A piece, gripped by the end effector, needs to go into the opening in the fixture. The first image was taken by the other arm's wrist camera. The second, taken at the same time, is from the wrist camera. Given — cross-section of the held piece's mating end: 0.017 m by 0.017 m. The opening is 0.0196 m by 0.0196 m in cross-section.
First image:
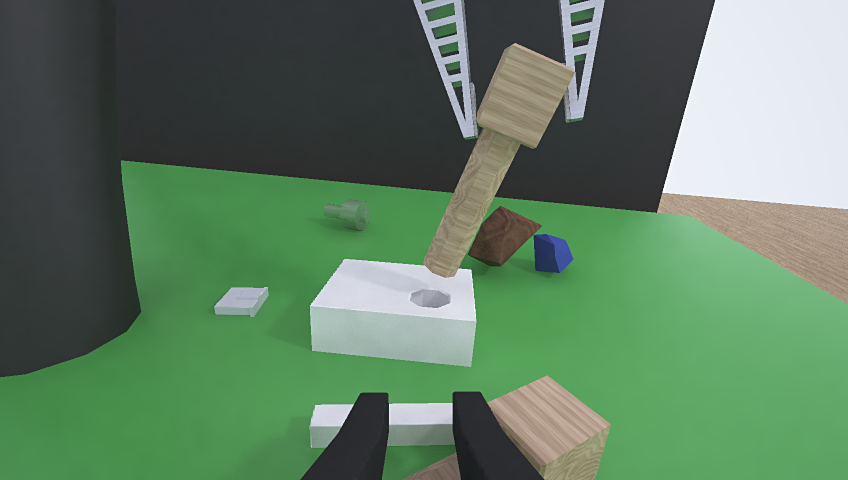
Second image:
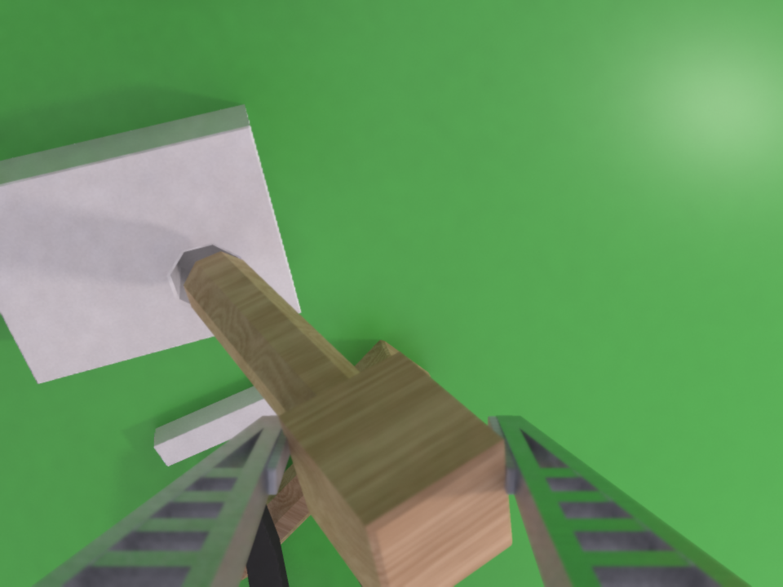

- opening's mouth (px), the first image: (429, 296)
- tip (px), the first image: (439, 267)
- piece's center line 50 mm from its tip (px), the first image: (481, 178)
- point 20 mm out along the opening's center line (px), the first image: (432, 261)
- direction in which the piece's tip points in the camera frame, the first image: [-0.36, 0.84, 0.40]
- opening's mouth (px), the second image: (208, 279)
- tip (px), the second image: (217, 283)
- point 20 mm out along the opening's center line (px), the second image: (209, 312)
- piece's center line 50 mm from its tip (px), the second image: (300, 375)
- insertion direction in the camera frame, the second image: [-0.23, -0.45, 0.86]
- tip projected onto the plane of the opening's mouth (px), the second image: (216, 260)
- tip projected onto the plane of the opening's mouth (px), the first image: (437, 292)
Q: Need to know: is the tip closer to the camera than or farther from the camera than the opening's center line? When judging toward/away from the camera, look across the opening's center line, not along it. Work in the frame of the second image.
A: closer
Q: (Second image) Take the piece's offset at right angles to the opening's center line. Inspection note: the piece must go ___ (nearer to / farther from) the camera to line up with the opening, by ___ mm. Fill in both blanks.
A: Farther from, 5.9 mm
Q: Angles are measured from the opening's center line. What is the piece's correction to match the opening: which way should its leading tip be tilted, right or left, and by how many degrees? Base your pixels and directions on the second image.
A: Right, 19 degrees
